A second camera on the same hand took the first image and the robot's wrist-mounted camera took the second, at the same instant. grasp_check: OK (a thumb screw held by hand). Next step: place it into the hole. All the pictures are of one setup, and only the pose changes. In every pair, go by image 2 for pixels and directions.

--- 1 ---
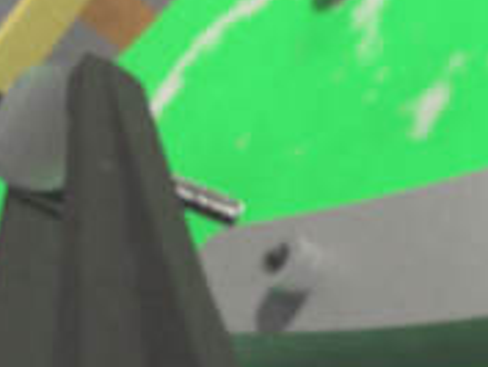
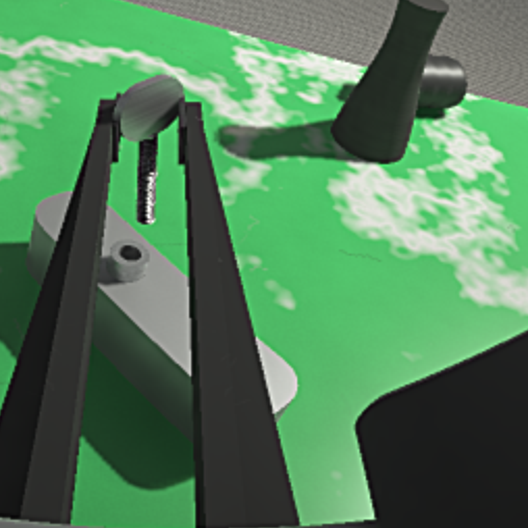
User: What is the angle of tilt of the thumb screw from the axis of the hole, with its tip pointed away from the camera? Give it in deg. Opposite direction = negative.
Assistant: -1

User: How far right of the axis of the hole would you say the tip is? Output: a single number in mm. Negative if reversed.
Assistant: +1.2

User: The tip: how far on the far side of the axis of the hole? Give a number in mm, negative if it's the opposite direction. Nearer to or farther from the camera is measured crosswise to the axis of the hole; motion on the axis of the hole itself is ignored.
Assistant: +3.5
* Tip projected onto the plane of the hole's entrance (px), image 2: (137, 246)

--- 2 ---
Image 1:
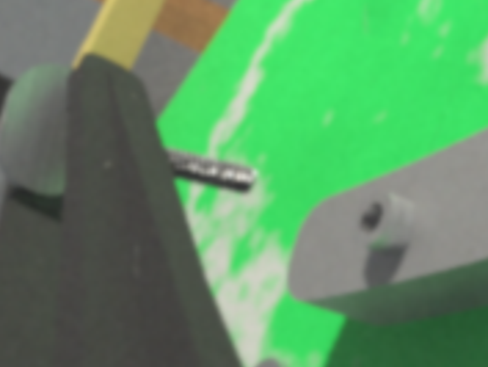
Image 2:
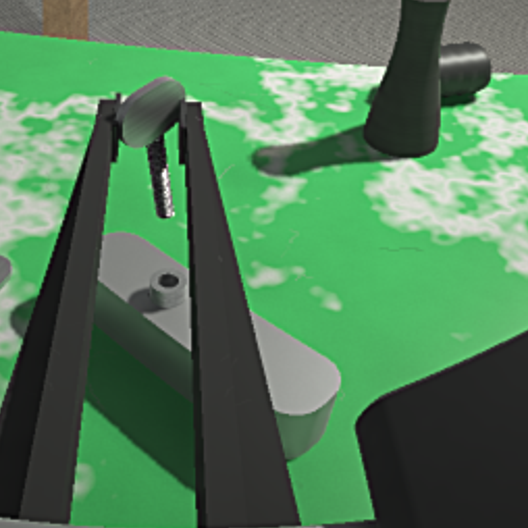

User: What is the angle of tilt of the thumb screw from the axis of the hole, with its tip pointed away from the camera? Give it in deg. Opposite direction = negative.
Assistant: +7

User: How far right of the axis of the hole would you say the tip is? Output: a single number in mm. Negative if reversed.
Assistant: -2.0
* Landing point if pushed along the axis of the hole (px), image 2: (161, 280)

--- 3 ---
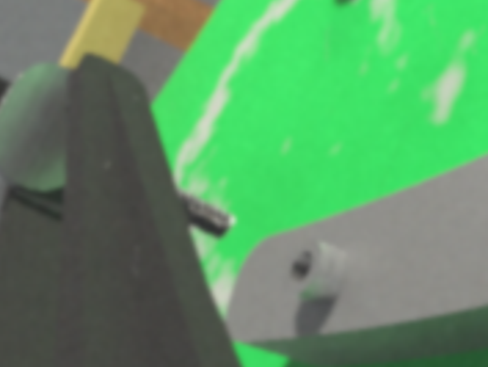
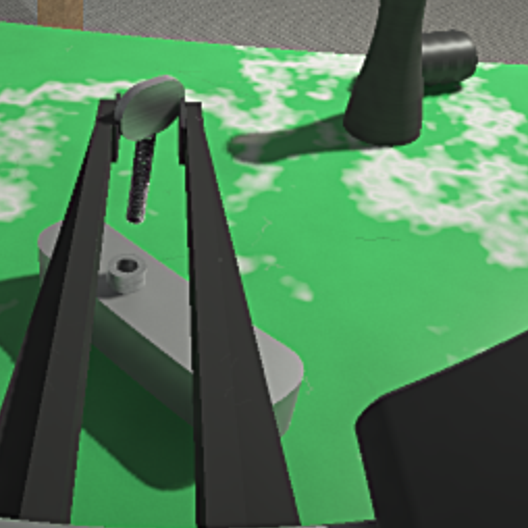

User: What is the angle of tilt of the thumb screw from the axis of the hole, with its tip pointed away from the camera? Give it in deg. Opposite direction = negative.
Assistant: 0

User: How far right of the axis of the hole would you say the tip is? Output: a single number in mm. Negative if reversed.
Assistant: +1.8
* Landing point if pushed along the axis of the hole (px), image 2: (133, 265)

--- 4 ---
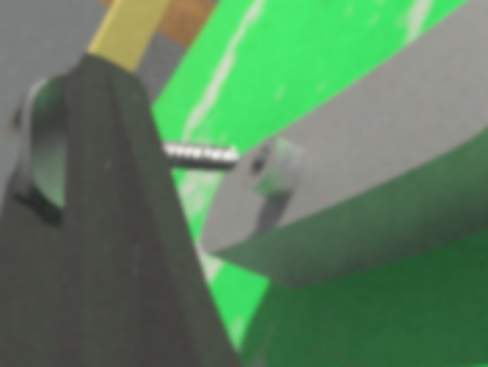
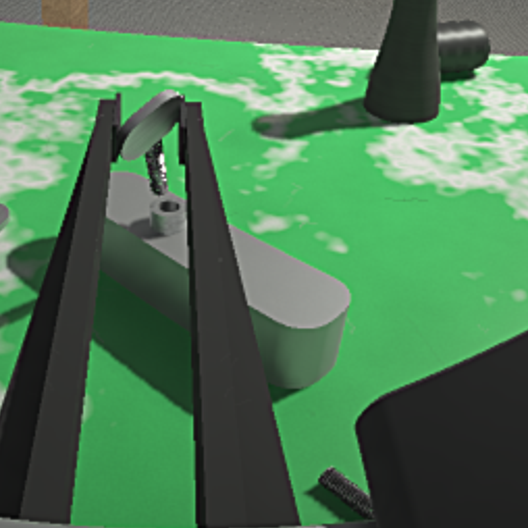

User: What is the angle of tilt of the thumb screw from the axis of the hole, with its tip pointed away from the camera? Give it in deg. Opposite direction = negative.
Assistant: +32

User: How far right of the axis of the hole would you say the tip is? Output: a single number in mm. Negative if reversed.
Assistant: -2.9

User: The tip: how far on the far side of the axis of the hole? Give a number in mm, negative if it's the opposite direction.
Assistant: +2.7
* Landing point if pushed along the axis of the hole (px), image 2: (159, 201)
